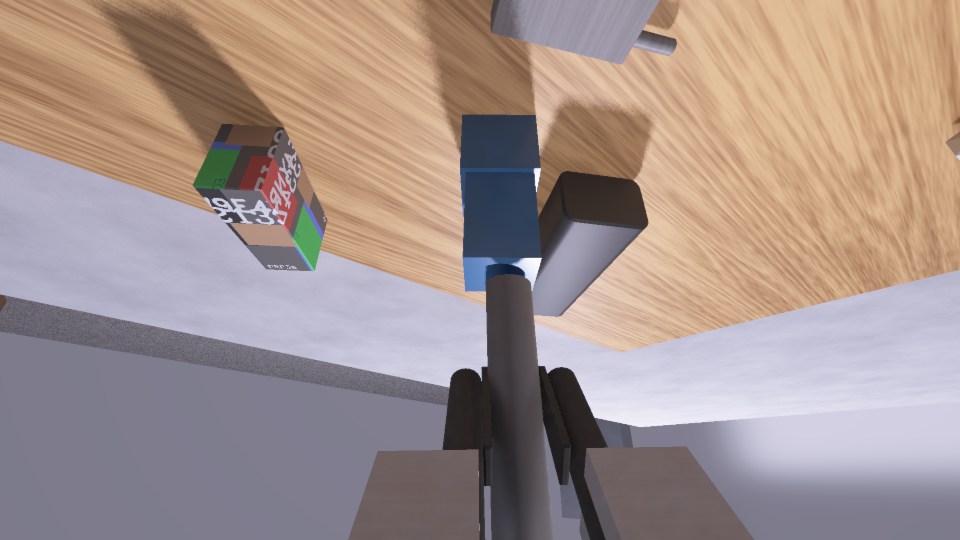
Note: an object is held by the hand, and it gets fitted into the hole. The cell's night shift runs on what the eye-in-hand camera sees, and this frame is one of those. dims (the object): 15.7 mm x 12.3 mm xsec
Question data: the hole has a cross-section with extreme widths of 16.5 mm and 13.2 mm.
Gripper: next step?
Turn the object 29° clockwise, as seen from its rear end. Shift the object 2.2 mm to the left and 5.9 mm further from the camera. Then push it straight in.
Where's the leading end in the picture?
(506, 284)
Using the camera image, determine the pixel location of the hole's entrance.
(500, 276)
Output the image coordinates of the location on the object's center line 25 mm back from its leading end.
(510, 360)
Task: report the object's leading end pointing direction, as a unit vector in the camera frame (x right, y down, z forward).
[-0.01, -0.87, 0.49]
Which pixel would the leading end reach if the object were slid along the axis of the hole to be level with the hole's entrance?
(506, 267)
